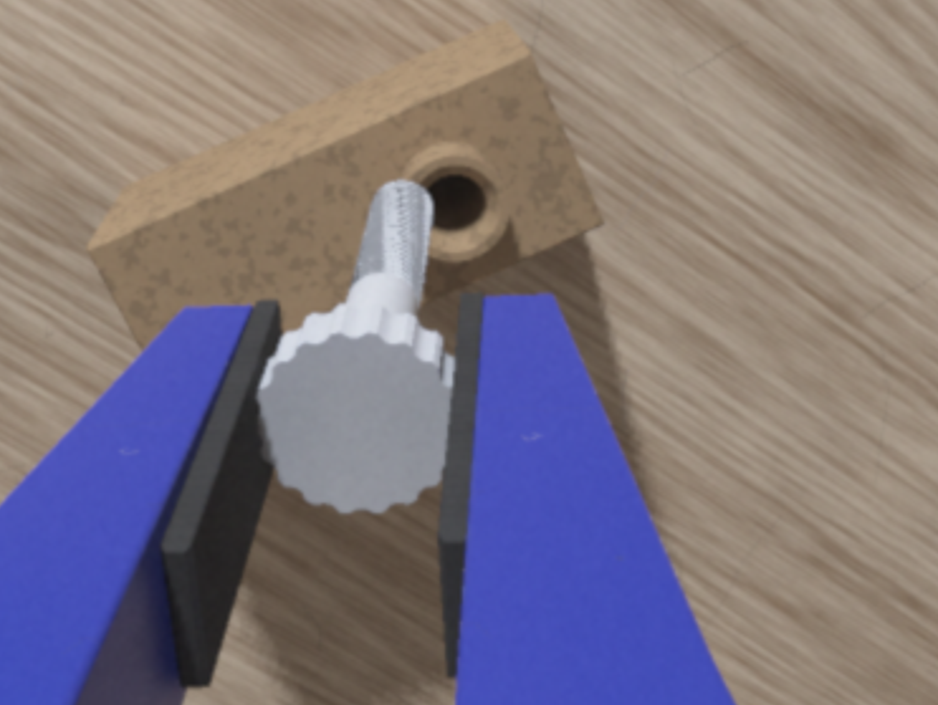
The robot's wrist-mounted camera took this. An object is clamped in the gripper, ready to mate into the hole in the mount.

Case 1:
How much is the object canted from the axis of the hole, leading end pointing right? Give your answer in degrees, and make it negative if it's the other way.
6
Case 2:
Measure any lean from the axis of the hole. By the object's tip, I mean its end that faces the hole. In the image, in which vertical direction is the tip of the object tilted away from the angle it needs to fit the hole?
Up
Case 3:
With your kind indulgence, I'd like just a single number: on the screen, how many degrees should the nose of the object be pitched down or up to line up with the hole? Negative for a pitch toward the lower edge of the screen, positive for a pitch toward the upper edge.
-7°
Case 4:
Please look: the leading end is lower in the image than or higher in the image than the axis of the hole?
Higher
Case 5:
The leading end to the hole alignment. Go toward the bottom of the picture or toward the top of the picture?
Down
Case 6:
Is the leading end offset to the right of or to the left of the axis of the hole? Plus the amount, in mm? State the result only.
7.2 mm left
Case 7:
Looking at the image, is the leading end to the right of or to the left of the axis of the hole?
Left
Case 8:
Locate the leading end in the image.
[402, 208]
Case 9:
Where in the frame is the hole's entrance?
[455, 209]
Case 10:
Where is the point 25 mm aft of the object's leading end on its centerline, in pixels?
[385, 290]
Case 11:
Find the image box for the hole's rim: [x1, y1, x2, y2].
[422, 176, 488, 240]
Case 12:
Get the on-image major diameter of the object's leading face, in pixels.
61
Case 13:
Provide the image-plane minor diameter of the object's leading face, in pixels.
56
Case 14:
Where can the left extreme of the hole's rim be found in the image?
[422, 210]
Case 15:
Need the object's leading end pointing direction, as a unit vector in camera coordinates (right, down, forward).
[-0.03, -0.36, 0.93]
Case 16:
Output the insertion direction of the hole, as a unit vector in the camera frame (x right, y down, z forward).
[-0.14, -0.24, 0.96]
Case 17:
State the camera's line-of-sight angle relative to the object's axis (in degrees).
22
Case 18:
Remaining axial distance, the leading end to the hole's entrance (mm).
Can't tell exactly when looking along the axis: probably 3 to 24 mm. A look from the side would help.
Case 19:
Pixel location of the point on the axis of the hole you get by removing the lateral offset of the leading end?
[459, 225]
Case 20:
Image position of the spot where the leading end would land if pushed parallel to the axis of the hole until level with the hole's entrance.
[400, 192]
